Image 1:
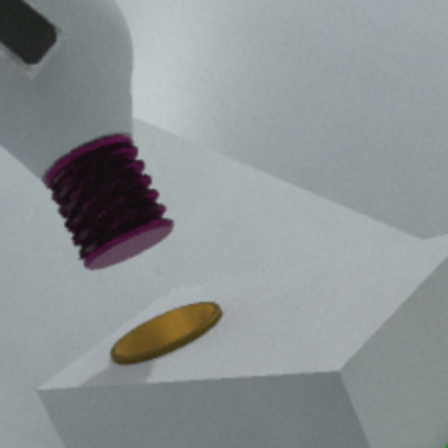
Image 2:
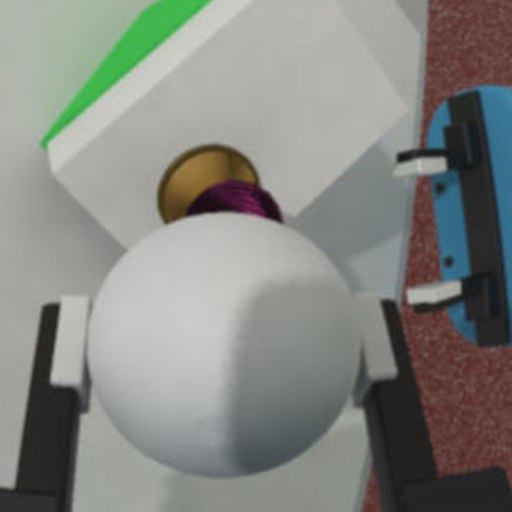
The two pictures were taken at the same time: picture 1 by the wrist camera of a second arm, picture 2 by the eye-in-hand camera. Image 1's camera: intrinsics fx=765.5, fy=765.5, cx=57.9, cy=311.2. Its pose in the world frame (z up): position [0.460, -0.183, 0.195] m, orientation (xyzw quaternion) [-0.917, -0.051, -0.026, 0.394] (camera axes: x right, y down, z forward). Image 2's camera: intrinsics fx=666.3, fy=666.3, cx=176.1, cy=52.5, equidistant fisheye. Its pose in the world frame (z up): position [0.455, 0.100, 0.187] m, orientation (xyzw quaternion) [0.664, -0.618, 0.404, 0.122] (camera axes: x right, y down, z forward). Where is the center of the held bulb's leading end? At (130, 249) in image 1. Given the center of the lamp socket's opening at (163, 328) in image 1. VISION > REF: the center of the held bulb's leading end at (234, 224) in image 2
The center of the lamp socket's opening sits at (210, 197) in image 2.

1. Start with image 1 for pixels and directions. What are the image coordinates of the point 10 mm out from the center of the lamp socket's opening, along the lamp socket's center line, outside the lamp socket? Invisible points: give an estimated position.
(147, 294)

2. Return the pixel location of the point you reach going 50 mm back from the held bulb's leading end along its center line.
(50, 80)

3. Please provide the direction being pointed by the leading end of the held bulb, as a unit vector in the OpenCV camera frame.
[0.41, 0.90, -0.16]

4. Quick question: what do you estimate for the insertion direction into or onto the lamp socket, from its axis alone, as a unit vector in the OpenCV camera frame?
[0.43, 0.88, 0.19]

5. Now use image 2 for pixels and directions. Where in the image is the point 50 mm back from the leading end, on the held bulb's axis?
(225, 327)

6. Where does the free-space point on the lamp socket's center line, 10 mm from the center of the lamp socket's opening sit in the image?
(221, 210)

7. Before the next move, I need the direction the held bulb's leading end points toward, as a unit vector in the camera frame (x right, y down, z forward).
[0.11, -0.15, 0.98]

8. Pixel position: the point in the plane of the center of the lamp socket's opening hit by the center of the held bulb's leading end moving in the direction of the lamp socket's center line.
(209, 194)

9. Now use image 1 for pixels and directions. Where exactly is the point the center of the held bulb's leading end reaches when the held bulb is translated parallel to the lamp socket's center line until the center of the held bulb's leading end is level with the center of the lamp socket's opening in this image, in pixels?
(166, 327)

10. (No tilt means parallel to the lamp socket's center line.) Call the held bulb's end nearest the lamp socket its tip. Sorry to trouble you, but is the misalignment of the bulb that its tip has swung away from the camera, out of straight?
No

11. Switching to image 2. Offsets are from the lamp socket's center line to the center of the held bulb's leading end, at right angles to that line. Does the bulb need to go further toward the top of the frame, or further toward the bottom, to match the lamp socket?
Further toward the bottom

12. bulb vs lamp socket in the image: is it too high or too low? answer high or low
high
